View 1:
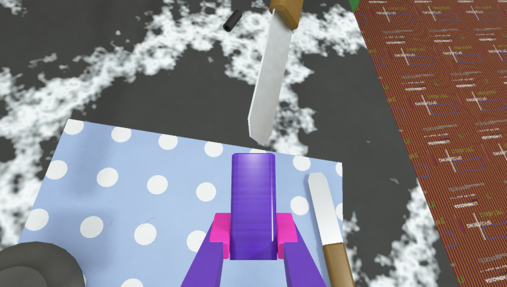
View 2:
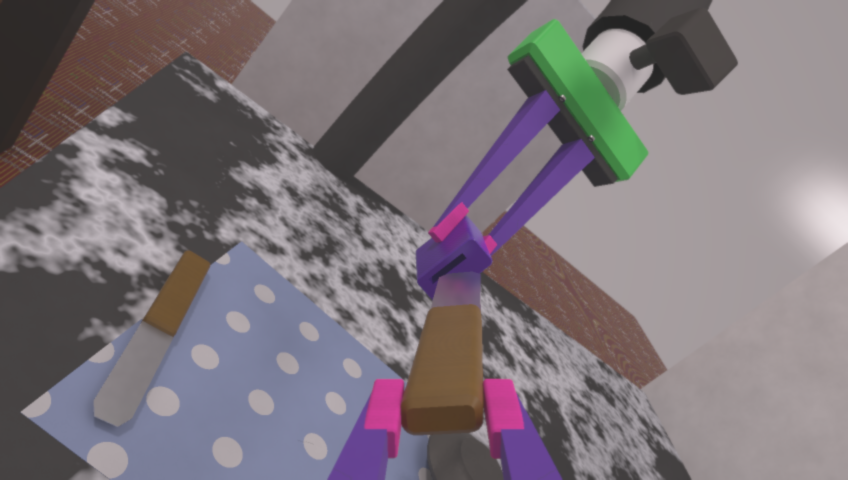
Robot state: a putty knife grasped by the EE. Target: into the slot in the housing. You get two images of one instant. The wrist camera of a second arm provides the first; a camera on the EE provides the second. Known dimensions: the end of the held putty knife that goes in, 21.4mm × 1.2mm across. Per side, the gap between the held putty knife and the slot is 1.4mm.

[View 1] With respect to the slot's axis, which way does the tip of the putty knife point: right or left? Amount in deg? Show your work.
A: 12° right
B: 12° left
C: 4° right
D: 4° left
Tip at (256,141)
50 mm back along its center line: (275,57)
If it were straight, that would be at (256,55)
The difference has a component of 18.7 px right
At about 1.81 px/mm, that's 18.7 / 1.81 = 10.3 mm
Its rear end leans asin(10.3 / 50) = 12° that way, so its tip points left
So: B
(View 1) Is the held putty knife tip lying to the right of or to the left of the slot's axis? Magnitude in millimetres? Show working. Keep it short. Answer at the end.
Tip at (256,141), slot at (261,164)
Gap along the axis ≈ 10.8 mm
Pushed straight in, it lands at (256,161)
Its miss has a component of 4.4 px left
Scale that way ≈ 1.97 px/mm
Offset = 4.4 / 1.97 = 2.2 mm
So: 2.2 mm left
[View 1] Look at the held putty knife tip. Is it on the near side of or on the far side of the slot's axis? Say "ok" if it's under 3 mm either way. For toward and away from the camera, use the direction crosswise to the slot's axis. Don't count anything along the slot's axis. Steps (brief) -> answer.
View 1: tip at (256,141), slot at (261,164)
View 2: tip at (460,273), slot at (447,268)
Let g be the gap along the axis, d the offset away from view 1's camera, and s the offset to the right in view 1
s ≈ -2.3 mm
In view 1 it looks 11.9 mm out along the axis: 0.97 g - 0.24 d = 11.9
In view 2 it looks 6.3 mm across the axis (right is positive): -0.89 d - 0.46 s = 6.3
Solving: g = 10.8 mm, d = -5.9 mm
So: near side
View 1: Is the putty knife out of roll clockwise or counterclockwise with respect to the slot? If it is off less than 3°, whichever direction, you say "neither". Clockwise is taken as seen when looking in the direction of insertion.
clockwise
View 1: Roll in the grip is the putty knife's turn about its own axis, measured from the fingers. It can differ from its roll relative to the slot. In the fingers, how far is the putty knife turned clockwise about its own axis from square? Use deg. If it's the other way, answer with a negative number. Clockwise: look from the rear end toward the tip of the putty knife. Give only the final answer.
-6
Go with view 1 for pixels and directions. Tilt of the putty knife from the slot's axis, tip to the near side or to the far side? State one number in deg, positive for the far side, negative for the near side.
0
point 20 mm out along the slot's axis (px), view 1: (261,128)
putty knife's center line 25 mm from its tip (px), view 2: (458,285)
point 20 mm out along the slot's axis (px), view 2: (450,283)
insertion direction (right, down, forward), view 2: [-0.03, -0.34, 0.94]
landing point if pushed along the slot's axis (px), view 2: (458,265)
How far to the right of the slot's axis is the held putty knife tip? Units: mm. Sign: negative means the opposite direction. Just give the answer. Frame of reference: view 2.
+6.3
